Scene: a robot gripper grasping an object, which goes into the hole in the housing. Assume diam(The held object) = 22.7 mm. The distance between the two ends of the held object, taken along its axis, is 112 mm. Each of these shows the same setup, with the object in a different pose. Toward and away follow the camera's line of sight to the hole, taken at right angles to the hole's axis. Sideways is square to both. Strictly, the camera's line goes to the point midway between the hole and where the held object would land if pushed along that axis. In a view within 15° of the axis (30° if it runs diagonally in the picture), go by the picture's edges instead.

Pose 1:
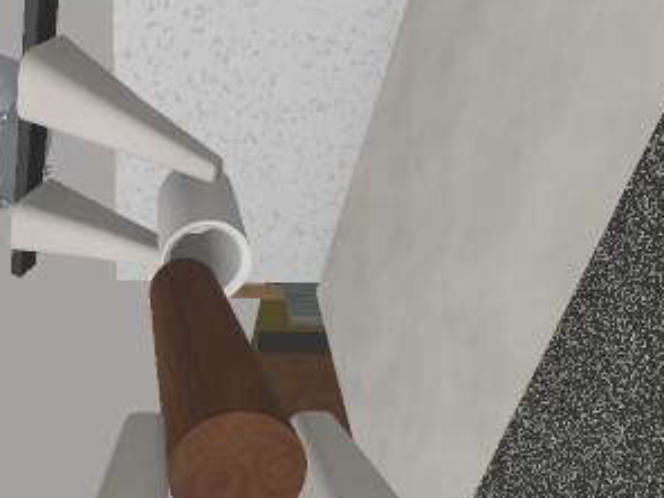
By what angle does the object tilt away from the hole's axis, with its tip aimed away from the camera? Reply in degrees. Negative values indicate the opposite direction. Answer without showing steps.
15
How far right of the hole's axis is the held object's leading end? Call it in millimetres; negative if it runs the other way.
-8.3
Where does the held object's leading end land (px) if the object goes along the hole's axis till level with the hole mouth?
(181, 265)

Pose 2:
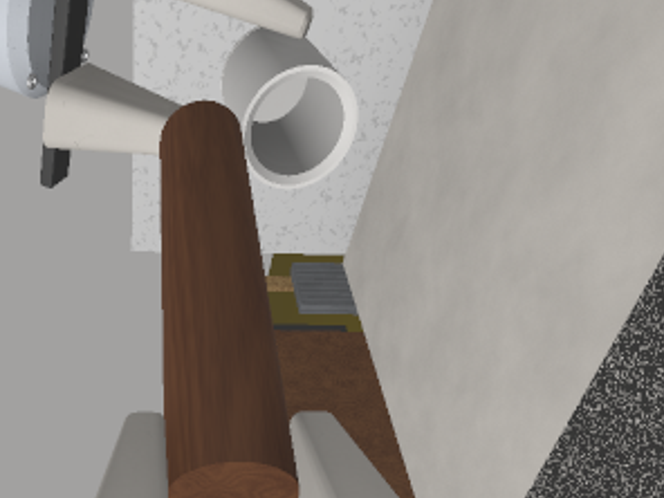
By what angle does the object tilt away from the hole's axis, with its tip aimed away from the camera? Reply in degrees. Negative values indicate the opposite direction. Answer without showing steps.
-9
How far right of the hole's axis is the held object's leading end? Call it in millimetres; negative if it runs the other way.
-24.6
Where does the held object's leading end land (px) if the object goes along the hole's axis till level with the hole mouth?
(199, 138)

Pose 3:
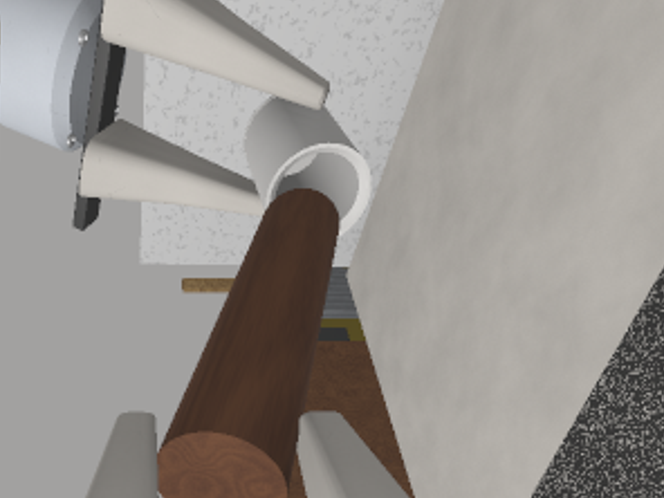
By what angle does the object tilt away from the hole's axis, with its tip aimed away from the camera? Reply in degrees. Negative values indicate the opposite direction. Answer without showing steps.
12
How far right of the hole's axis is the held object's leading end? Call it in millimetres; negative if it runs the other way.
-8.1
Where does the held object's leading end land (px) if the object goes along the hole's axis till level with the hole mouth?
(291, 207)

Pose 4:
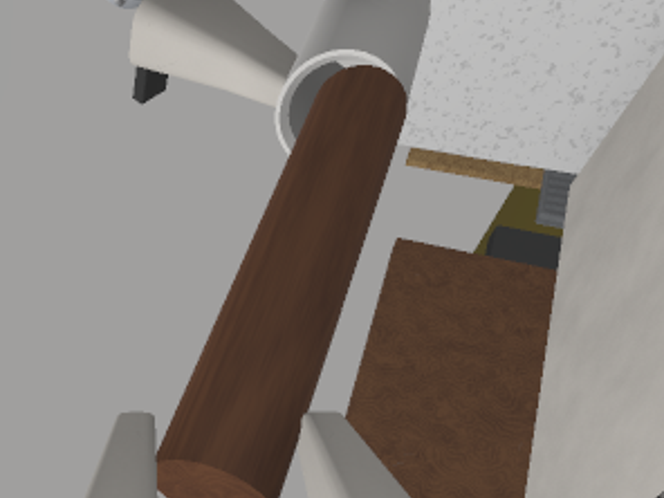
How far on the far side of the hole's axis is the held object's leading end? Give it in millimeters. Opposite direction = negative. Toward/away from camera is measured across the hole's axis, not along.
-3.3
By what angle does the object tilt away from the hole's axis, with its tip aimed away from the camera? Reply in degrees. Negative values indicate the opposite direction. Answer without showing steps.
-5
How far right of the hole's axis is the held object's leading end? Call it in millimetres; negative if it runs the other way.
4.6
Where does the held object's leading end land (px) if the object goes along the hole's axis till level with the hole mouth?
(359, 108)

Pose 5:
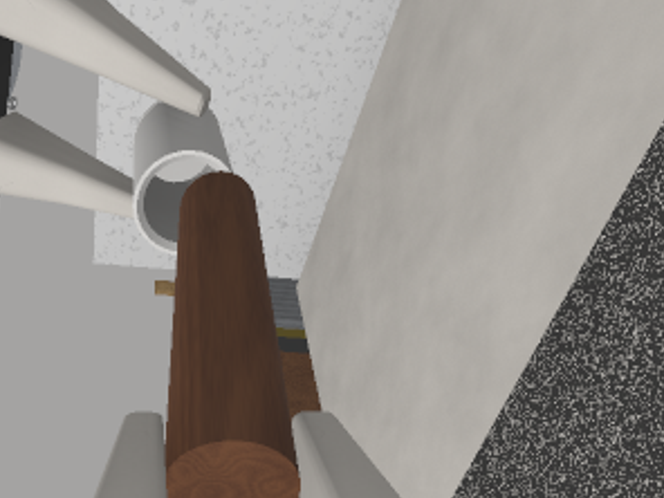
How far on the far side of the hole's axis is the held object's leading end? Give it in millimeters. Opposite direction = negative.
3.1
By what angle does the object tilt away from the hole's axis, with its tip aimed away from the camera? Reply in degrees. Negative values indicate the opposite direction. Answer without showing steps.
1
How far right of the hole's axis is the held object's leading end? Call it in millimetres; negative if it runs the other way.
9.1
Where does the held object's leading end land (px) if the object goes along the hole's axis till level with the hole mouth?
(217, 208)

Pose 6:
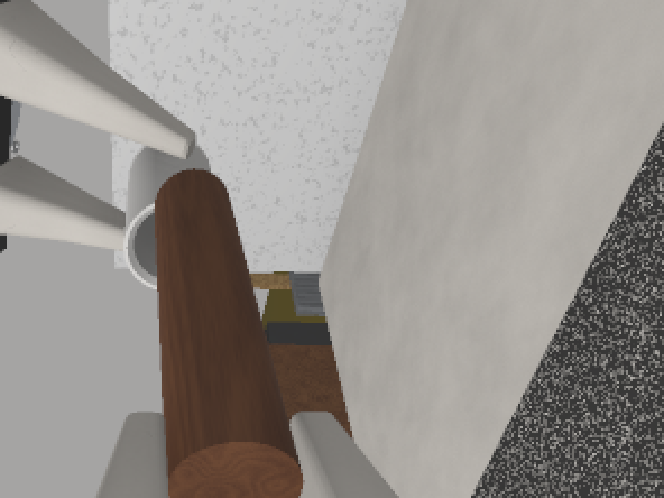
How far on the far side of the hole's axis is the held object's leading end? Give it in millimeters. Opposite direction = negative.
-13.7
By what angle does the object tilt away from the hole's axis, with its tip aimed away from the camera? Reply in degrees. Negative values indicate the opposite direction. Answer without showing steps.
1
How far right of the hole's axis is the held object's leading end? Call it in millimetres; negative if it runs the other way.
6.7
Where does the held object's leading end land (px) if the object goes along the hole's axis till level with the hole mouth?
(191, 203)

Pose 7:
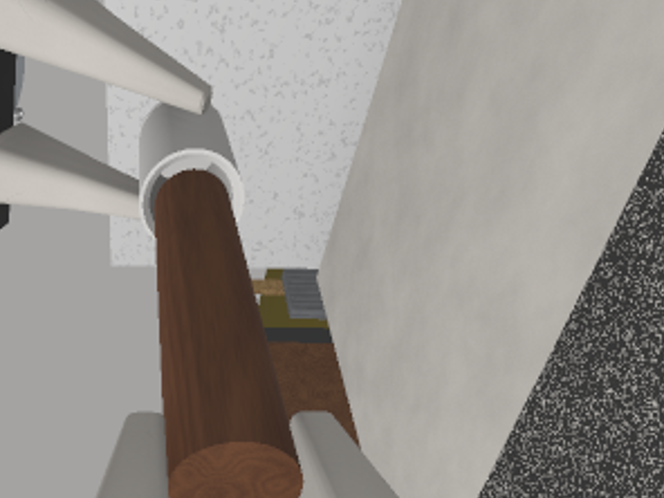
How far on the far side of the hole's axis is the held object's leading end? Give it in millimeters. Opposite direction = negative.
0.0
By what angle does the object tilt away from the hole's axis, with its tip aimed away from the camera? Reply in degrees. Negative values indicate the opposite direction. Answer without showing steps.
0
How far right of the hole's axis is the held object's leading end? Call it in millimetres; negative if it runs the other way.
0.0
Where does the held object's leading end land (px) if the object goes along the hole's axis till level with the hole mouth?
(191, 204)

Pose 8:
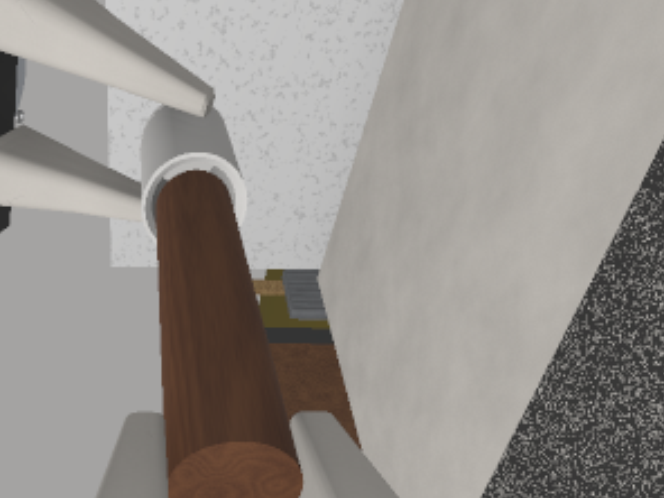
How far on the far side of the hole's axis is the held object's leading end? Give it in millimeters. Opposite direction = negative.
-0.1
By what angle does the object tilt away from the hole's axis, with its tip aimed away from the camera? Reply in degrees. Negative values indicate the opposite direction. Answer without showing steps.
0
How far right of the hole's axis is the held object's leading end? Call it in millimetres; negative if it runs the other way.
-0.1
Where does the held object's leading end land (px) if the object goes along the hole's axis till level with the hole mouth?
(193, 207)
